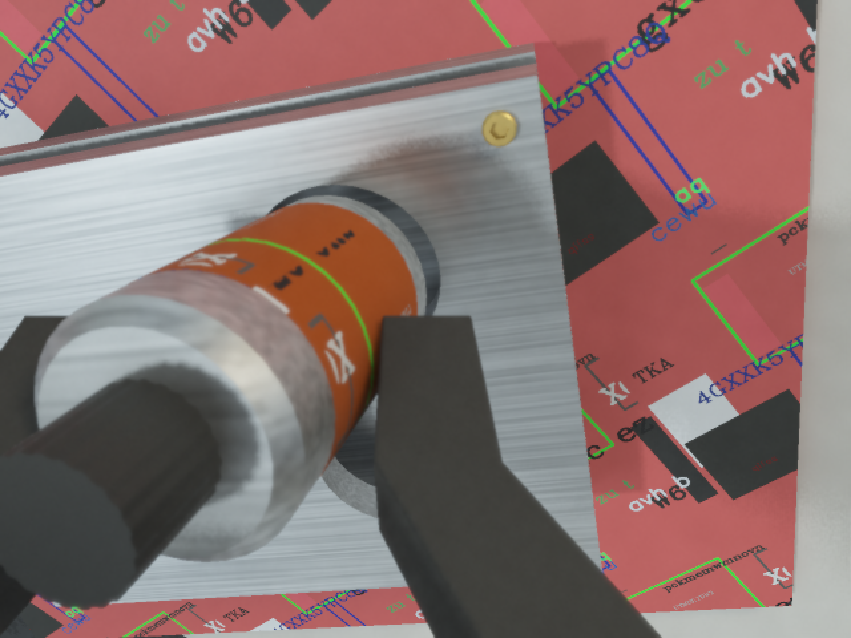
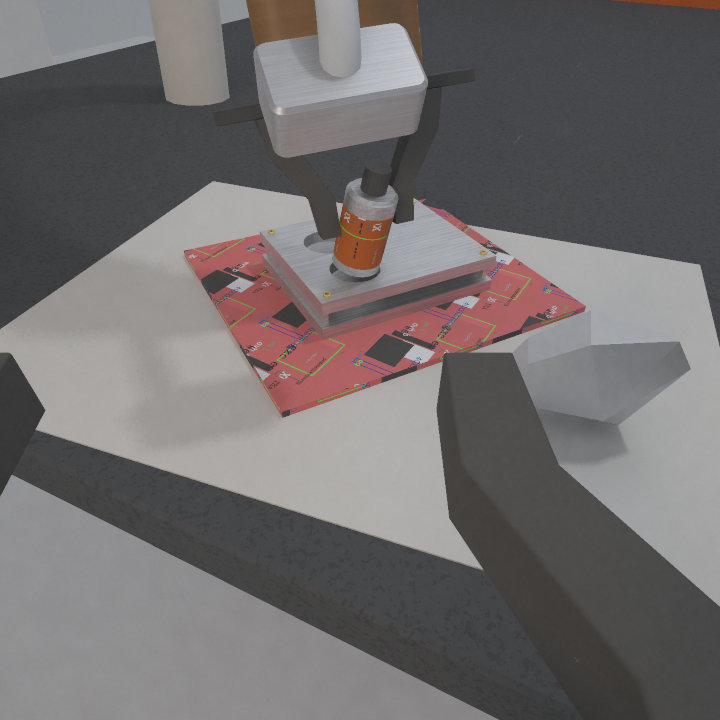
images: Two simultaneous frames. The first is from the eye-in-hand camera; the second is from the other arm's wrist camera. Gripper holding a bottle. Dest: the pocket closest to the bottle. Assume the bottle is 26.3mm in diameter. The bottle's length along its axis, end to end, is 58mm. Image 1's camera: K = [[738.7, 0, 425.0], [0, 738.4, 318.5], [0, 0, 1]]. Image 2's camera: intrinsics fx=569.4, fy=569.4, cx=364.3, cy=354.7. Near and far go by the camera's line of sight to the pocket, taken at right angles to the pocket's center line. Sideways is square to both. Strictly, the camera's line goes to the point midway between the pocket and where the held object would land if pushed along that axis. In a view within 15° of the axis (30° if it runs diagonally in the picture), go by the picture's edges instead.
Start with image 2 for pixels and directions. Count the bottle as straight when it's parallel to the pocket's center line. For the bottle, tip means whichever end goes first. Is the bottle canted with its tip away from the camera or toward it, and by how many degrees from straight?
Tip away from the camera, 6.4°
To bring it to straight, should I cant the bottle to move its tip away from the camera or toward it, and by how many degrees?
Tip toward the camera, 6.4°
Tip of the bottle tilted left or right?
Left
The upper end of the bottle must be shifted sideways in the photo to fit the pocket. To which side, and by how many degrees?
Left, 10.2°
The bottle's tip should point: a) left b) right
b
